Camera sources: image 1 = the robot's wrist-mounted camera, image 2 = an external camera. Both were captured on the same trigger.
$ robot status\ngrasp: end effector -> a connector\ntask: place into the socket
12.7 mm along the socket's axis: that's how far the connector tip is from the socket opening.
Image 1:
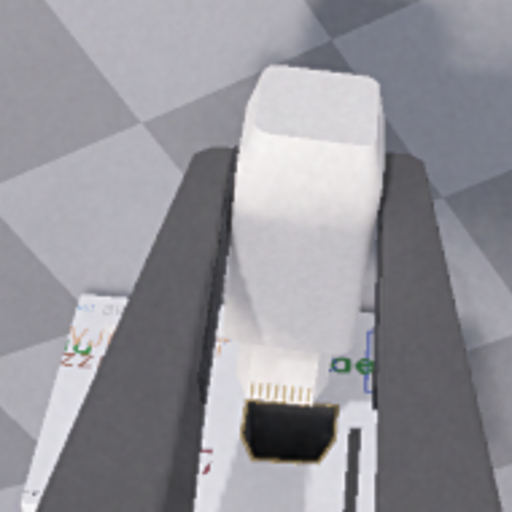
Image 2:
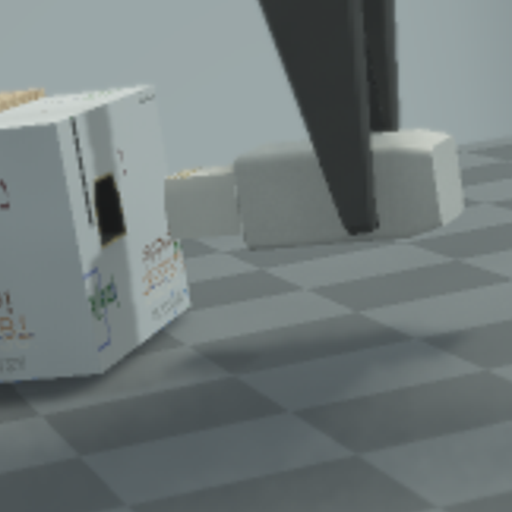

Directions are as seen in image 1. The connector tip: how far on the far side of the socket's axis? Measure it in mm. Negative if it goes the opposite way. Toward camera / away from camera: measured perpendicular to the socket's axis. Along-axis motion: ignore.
0.6

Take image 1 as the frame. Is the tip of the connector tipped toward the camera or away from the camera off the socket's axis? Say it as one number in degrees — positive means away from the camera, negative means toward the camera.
1

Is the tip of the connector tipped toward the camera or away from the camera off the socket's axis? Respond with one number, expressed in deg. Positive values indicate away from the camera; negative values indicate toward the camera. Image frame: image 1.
1

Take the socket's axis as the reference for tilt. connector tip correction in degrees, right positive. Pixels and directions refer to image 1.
7

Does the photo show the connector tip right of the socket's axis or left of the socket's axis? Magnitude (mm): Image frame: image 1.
left, 0.5 mm
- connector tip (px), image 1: (281, 374)
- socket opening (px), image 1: (288, 432)
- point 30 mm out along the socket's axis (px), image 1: (280, 293)
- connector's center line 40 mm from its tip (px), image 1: (310, 164)
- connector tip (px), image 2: (179, 203)
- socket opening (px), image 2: (108, 208)
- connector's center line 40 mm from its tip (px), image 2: (394, 184)
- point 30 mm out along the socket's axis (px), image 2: (273, 191)
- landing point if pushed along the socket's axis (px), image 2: (110, 210)
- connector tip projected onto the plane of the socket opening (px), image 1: (285, 429)
